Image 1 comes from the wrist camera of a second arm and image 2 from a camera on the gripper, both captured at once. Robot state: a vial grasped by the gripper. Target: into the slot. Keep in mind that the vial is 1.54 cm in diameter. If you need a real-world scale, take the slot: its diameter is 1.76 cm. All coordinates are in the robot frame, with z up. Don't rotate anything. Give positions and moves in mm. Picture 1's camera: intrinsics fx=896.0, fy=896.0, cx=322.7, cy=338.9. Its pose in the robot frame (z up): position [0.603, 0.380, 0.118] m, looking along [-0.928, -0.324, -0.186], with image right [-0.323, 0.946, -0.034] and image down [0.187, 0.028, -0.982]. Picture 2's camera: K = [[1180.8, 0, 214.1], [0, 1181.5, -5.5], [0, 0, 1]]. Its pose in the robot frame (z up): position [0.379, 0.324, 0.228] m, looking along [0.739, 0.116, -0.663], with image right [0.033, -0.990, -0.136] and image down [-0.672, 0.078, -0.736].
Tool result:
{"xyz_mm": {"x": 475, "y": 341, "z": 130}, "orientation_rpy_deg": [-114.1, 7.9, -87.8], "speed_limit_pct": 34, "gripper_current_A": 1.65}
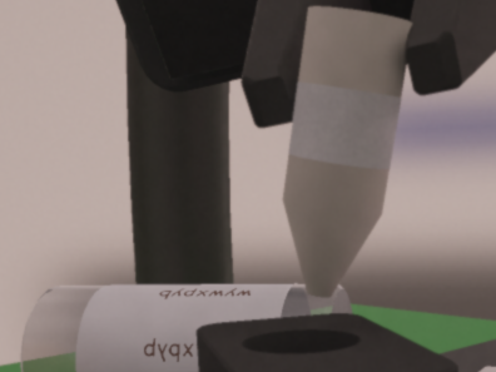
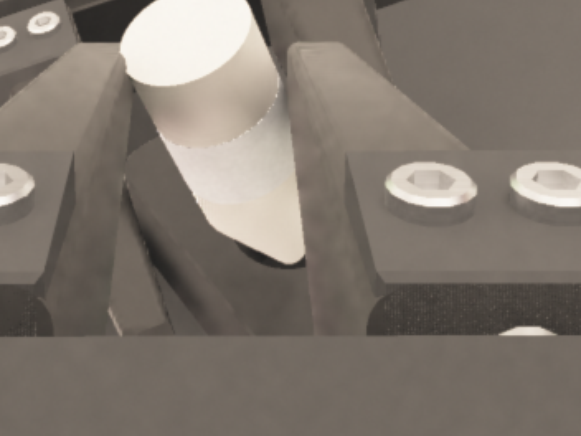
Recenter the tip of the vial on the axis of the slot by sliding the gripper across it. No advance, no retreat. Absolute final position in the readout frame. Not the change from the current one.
{"x": 485, "y": 341, "z": 130}
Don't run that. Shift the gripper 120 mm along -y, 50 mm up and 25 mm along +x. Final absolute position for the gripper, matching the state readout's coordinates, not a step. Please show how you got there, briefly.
Now at {"x": 475, "y": 341, "z": 130}
Move by {"x": 25, "y": -120, "z": 50}
x: 475 + 25 = 500
y: 341 - 120 = 221
z: 130 + 50 = 180
Final answer: {"x": 500, "y": 221, "z": 180}
